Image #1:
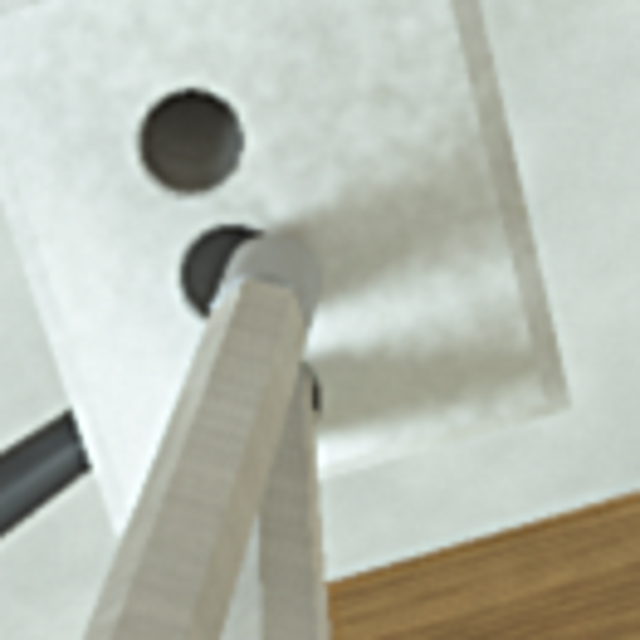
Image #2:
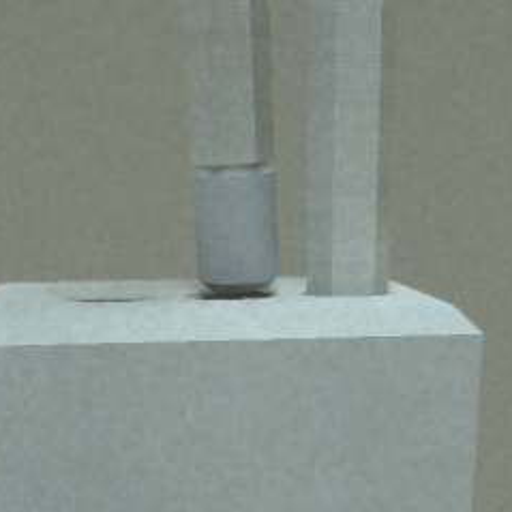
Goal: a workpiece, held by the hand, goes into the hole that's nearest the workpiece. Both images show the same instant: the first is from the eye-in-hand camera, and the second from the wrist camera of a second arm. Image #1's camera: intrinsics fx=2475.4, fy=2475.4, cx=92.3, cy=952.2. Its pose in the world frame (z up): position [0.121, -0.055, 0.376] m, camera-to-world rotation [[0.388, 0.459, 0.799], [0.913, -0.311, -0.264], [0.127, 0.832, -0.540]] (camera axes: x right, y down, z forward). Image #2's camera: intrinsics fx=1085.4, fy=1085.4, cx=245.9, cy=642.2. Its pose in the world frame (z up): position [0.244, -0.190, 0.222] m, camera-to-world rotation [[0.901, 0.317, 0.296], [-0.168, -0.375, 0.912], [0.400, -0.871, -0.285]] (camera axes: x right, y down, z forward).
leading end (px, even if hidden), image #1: [275, 277]
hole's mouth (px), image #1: [231, 276]
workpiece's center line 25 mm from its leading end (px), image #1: [237, 388]
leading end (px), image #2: [239, 286]
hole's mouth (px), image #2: [230, 295]
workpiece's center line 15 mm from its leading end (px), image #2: [230, 120]
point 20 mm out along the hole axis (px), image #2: [226, 62]
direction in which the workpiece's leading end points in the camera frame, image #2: [0.05, 0.87, 0.49]
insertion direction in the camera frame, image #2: [0.02, 0.92, 0.38]
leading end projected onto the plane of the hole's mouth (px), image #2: [239, 292]
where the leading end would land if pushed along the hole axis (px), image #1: [275, 275]
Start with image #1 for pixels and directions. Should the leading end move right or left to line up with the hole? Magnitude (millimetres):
3.6 mm left
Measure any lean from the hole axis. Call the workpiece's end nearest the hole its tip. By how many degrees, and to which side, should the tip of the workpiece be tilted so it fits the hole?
7° to the left
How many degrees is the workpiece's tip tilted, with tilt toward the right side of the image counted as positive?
7°
